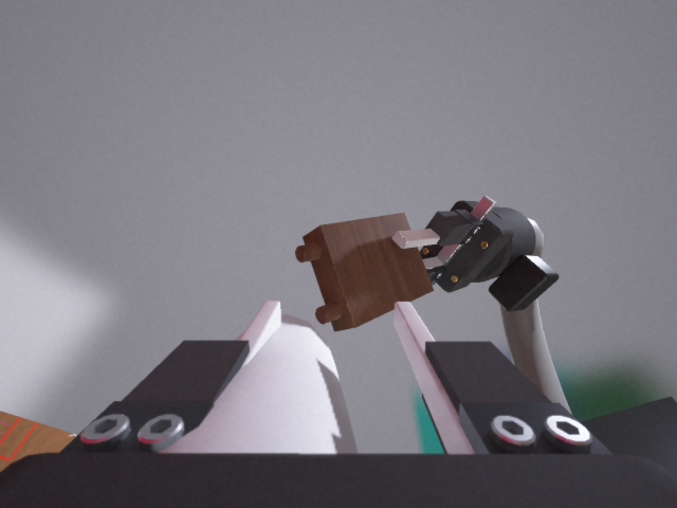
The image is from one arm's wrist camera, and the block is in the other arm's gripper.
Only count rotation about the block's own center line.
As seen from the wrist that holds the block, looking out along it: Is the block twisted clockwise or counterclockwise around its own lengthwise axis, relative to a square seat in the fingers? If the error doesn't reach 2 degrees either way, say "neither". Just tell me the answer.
counterclockwise

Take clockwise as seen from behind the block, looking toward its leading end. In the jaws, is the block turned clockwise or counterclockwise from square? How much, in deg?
30.0 degrees counterclockwise
